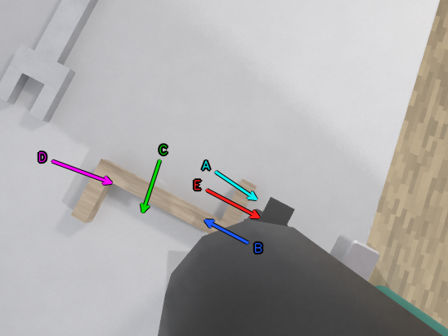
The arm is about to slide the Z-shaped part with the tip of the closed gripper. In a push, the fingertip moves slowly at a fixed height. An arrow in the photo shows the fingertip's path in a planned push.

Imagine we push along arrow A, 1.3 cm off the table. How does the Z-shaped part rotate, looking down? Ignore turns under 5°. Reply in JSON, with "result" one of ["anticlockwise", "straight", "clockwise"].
{"result": "clockwise"}
